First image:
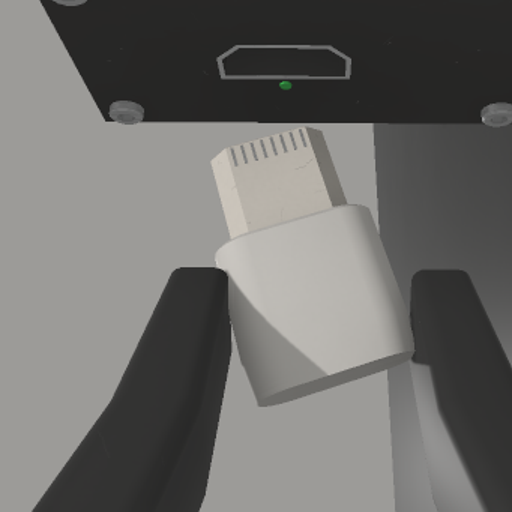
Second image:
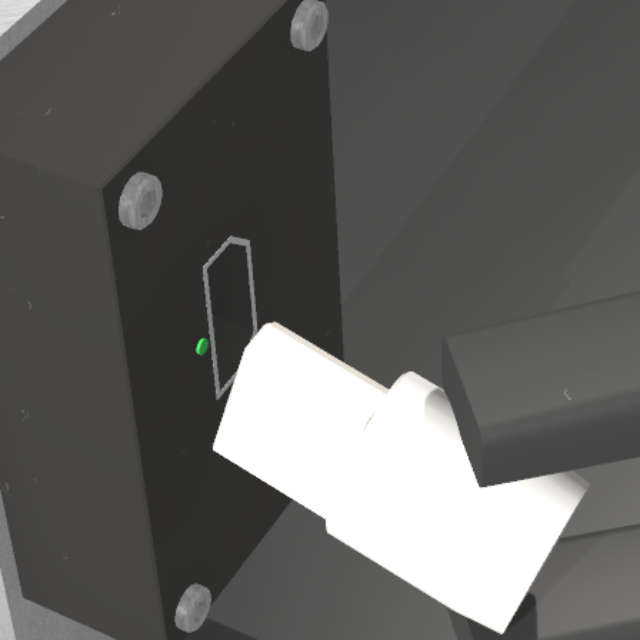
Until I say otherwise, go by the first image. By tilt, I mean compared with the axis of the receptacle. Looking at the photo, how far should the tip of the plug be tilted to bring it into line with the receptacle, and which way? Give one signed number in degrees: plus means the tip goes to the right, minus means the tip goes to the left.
17.5°
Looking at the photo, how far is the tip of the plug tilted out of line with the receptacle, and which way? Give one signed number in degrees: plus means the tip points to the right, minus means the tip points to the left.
-17.5°
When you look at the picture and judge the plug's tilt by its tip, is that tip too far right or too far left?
The tip is too far left.
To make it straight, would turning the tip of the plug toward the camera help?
Yes
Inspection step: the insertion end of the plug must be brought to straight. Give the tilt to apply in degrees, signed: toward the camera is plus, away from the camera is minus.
2.4°
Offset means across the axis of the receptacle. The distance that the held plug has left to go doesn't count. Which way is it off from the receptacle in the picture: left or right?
Left
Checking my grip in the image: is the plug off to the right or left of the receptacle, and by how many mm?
Left, 2.4 mm
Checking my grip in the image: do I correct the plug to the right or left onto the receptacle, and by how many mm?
Right, 2.4 mm
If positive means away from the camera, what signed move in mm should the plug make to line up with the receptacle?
-12.4 mm
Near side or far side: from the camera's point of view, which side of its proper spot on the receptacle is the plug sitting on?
Far side
